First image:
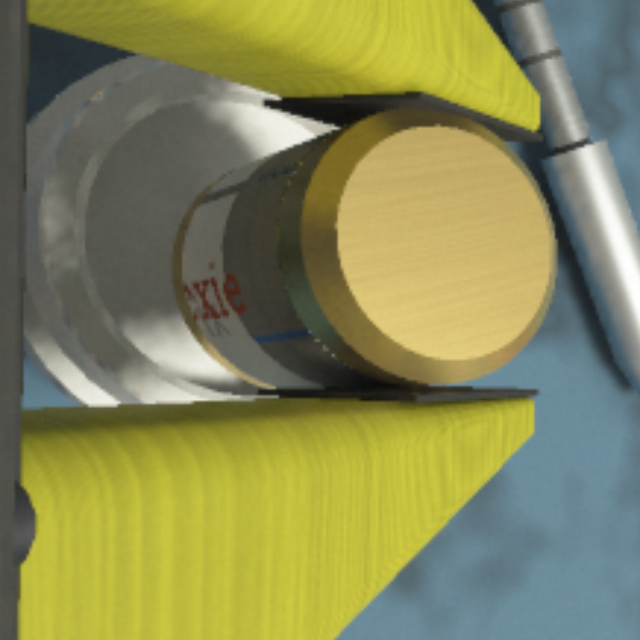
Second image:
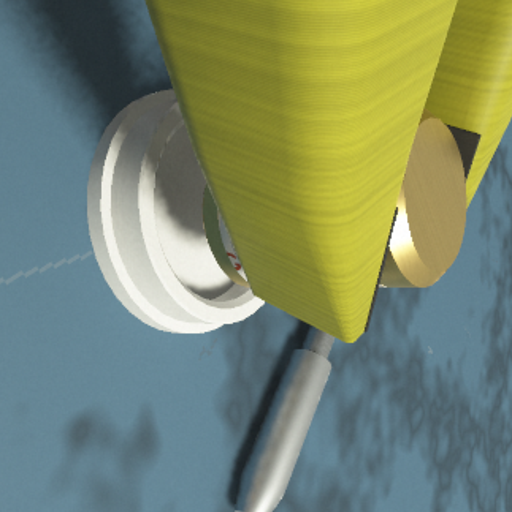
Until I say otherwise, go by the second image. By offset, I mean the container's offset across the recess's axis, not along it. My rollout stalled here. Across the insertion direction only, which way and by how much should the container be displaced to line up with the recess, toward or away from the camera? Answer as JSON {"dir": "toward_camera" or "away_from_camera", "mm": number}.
{"dir": "away_from_camera", "mm": 4.1}

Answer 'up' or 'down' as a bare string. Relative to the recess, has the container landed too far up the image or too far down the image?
down

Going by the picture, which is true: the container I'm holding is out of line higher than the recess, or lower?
lower
